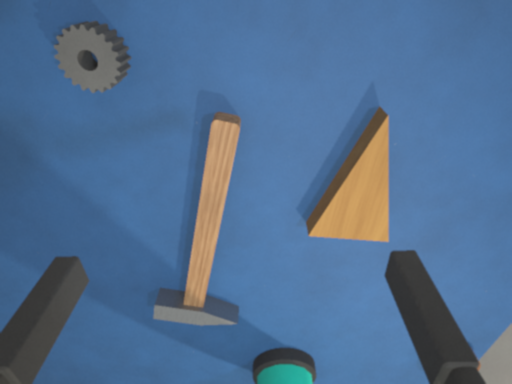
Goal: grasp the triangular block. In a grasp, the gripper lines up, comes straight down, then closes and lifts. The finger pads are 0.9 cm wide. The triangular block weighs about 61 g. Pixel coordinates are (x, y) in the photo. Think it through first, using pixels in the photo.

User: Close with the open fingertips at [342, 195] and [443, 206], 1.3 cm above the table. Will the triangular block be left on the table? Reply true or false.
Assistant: Way in: a finger hits the triangular block at [344, 195].
Answer: true
